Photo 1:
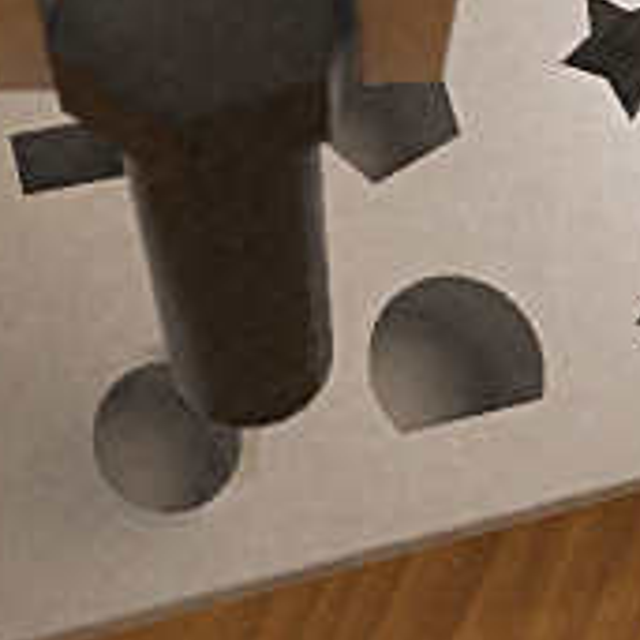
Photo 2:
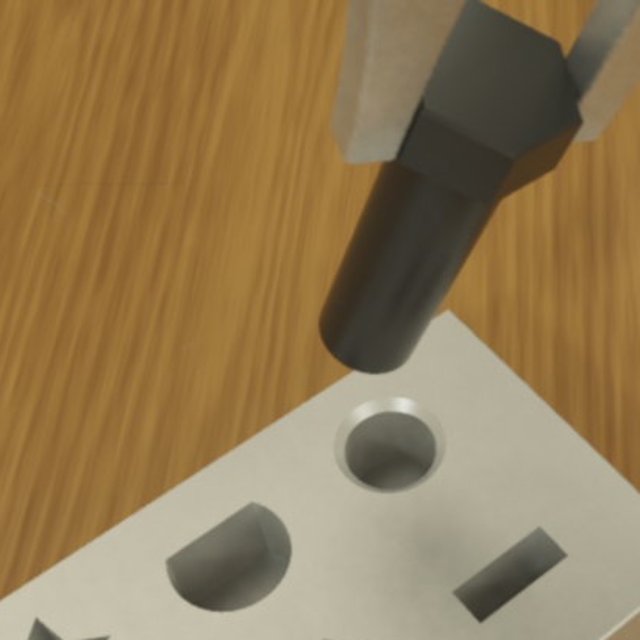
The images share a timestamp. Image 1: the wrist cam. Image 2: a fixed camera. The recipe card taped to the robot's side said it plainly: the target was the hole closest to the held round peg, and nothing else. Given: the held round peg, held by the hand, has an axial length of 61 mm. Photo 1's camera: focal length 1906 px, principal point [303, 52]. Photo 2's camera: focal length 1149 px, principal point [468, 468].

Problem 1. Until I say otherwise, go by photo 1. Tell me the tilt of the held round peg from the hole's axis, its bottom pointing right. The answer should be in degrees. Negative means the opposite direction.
+16
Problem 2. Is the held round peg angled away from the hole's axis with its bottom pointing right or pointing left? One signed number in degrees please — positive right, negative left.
+16
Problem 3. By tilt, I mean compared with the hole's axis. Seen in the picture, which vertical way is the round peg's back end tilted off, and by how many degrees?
Up, 13°
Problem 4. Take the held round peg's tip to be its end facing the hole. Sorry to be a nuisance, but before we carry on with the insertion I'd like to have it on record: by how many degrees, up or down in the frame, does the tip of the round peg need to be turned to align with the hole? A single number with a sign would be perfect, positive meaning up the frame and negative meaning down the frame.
+13°
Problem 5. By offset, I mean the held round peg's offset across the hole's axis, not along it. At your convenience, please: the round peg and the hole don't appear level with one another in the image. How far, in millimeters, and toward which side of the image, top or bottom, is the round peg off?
Toward the top, 0.6 mm
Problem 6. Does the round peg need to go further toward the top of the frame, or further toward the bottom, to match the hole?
Further toward the bottom
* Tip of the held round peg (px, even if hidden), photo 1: [252, 360]
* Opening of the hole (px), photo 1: [170, 433]
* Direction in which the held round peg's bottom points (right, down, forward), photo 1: [0.04, 0.58, 0.82]
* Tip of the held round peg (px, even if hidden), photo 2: [364, 336]
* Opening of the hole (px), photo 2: [389, 444]
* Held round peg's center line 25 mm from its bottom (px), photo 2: [408, 248]
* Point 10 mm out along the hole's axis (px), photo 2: [385, 414]
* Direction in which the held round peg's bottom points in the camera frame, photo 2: [-0.32, 0.40, 0.86]
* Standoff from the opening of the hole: 34.7 mm
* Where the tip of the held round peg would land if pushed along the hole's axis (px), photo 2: [381, 450]
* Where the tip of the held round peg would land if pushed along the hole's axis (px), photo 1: [187, 429]
